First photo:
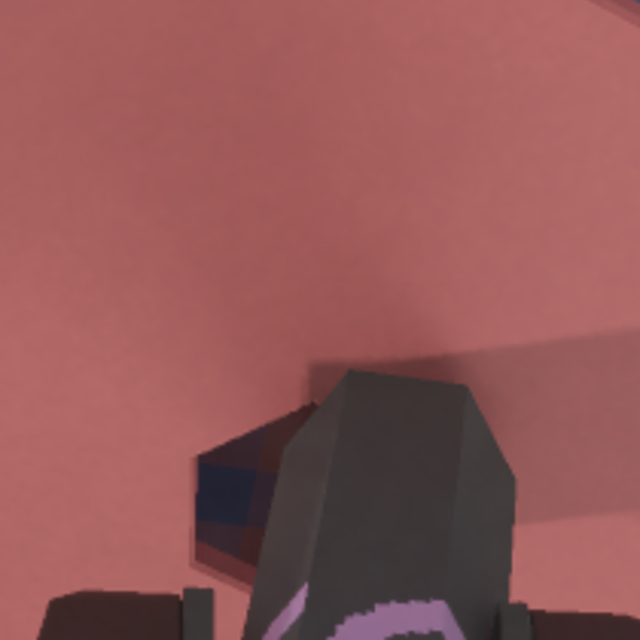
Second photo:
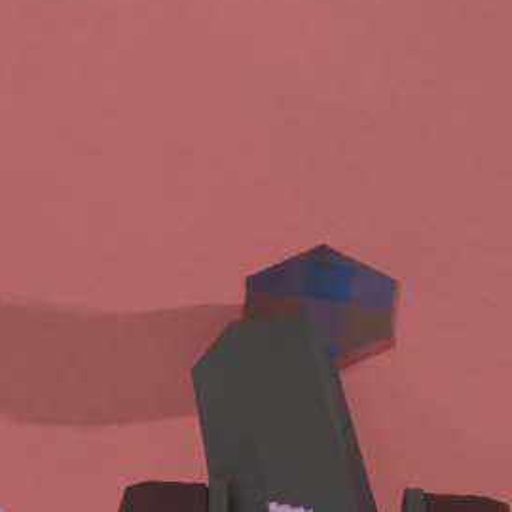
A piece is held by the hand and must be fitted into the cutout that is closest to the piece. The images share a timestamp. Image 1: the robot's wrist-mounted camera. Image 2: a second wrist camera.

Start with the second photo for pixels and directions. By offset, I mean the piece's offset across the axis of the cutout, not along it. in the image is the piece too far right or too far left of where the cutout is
too far left
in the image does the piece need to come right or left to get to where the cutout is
right
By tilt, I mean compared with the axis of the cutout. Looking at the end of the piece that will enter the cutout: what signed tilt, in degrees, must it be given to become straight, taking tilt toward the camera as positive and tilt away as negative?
-6°
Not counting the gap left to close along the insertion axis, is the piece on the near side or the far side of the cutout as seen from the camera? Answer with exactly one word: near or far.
far
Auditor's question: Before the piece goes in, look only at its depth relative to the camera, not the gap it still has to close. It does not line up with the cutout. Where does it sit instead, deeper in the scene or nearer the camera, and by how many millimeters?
Deeper in the scene, 4.2 mm
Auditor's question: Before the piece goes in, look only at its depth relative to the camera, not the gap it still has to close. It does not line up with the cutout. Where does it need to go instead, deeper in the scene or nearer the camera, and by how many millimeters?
Nearer the camera, 4.2 mm
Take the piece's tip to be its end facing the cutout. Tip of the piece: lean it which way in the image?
Right
